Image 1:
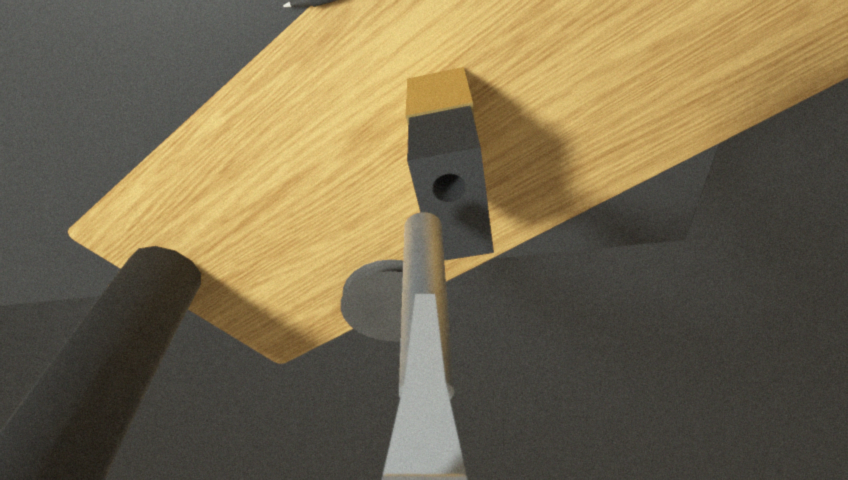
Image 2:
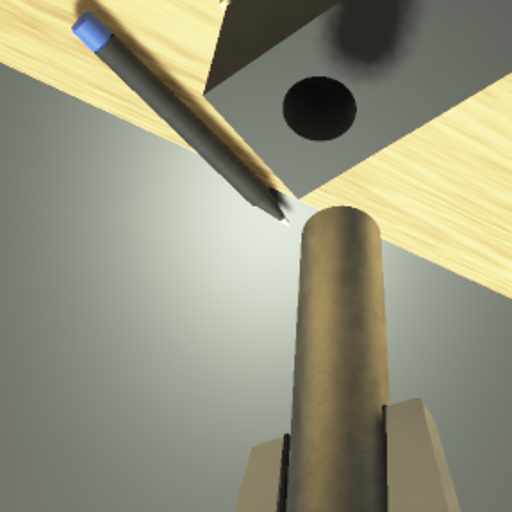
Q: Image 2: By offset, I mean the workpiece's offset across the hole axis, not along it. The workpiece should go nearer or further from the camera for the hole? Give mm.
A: Nearer, 12.4 mm.

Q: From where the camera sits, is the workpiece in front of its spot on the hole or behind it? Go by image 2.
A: behind

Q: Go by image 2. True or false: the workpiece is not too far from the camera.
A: False

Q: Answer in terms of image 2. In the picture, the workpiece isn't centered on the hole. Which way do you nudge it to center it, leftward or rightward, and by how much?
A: Leftward, 5.9 mm

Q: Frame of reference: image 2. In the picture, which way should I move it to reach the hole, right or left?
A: left

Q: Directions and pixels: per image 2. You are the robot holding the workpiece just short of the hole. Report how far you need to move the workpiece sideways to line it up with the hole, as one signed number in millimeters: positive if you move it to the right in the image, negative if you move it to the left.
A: -5.9 mm
